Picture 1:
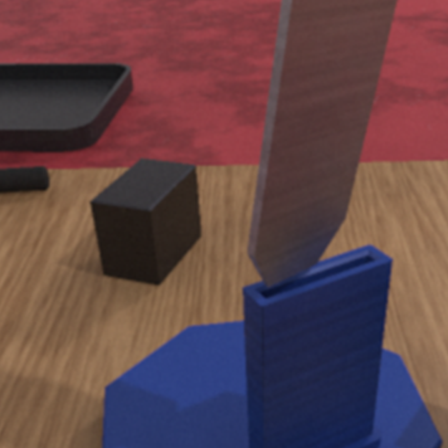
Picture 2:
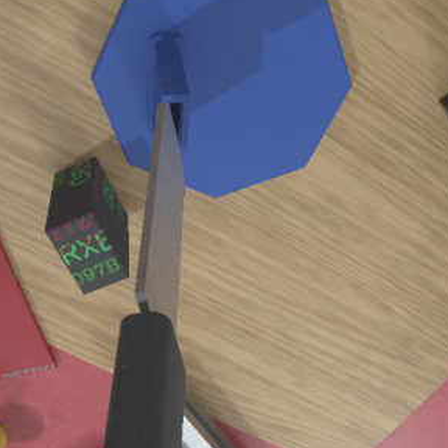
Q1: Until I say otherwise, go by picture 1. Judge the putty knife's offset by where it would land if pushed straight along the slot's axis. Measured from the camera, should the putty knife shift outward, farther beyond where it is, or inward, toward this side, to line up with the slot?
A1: Outward
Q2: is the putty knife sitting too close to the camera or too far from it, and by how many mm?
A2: too close to the camera, 4.2 mm
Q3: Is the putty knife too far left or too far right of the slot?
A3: left
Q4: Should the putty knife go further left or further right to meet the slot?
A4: right
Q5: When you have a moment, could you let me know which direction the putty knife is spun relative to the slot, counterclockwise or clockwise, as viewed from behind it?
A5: Counterclockwise
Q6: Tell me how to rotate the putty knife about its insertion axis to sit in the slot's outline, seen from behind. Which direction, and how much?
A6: Clockwise, 15 degrees
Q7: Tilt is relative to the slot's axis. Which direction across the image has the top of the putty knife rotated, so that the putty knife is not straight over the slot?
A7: Right
